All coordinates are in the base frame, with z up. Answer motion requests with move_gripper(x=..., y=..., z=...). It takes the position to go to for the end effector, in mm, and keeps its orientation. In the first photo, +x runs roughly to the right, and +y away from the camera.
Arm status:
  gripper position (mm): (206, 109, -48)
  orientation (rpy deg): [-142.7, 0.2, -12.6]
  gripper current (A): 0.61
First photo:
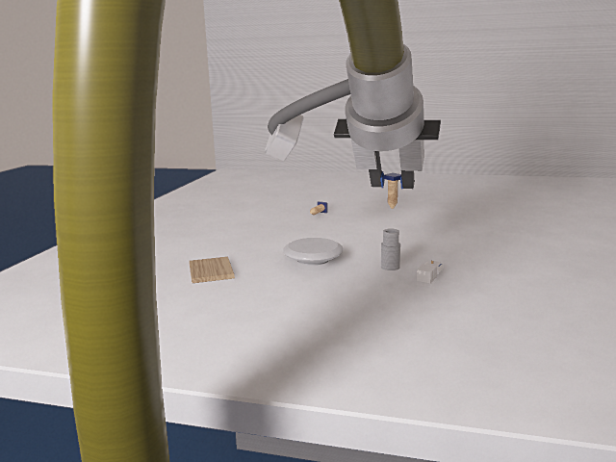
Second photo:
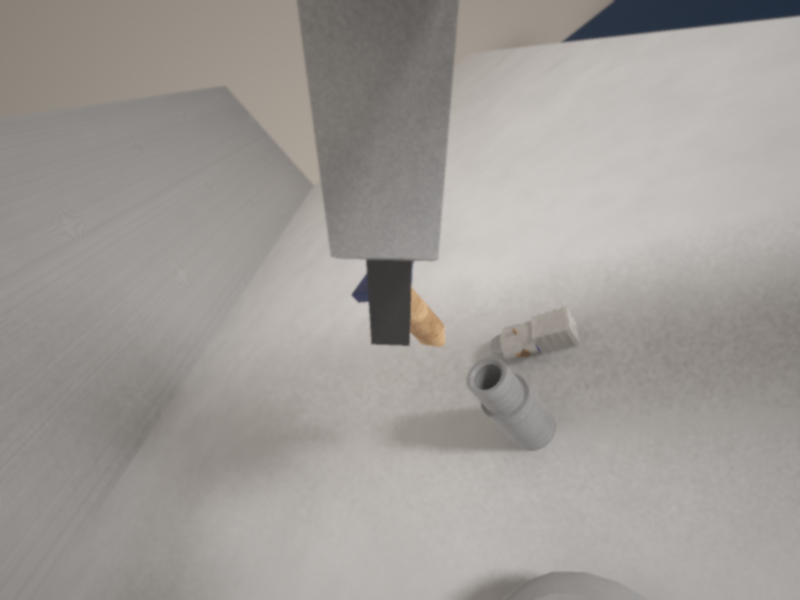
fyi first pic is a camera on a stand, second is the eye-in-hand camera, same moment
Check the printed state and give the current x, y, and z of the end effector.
(206, 109, -48)
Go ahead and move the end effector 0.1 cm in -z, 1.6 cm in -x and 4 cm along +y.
move_gripper(x=190, y=149, z=-49)
